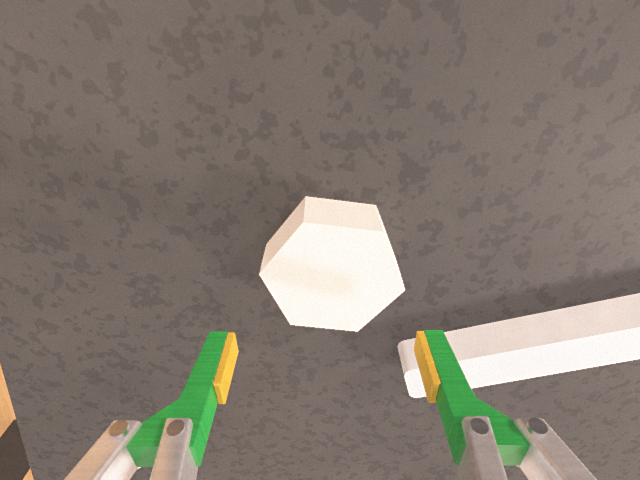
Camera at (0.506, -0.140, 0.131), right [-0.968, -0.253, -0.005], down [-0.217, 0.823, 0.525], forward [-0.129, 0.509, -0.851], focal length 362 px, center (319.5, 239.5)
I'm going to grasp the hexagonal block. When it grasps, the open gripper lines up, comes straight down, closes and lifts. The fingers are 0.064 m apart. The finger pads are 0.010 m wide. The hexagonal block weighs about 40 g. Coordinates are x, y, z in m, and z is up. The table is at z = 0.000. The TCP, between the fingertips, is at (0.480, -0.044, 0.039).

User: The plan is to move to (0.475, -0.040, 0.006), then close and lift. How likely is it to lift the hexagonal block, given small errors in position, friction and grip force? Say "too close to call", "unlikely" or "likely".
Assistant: too close to call

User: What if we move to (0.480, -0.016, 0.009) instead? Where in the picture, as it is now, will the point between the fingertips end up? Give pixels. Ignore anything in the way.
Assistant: (309, 332)

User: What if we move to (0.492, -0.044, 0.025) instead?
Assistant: (293, 306)

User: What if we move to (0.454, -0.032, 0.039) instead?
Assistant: (381, 373)

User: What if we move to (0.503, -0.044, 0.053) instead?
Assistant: (254, 358)

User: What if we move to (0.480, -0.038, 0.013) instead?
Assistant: (321, 304)
